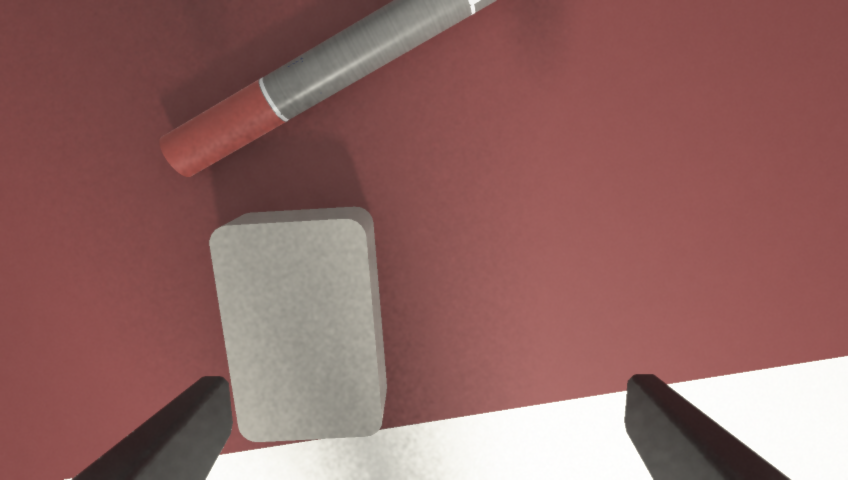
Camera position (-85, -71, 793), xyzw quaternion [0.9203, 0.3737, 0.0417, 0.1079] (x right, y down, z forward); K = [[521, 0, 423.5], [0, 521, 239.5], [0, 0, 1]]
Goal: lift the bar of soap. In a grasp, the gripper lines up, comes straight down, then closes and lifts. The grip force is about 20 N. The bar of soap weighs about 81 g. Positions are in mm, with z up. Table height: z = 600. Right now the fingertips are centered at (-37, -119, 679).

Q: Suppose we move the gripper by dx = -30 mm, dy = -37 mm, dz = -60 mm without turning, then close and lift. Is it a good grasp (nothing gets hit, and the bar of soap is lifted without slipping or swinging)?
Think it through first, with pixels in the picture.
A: Open fingertips: (163, 327) and (430, 326)
Their height above the table: 19 mm
Way in: clear.
The fingers overlap it by 5 mm from their tips.
Width at the pads: 52 mm
Once gripped, the pads press on it head-on.
Weight: about 81 g
Center of mass: (307, 323), 1 mm horizontally from the middle of where it's gripped
The pads can hold that.
Answer: Yes
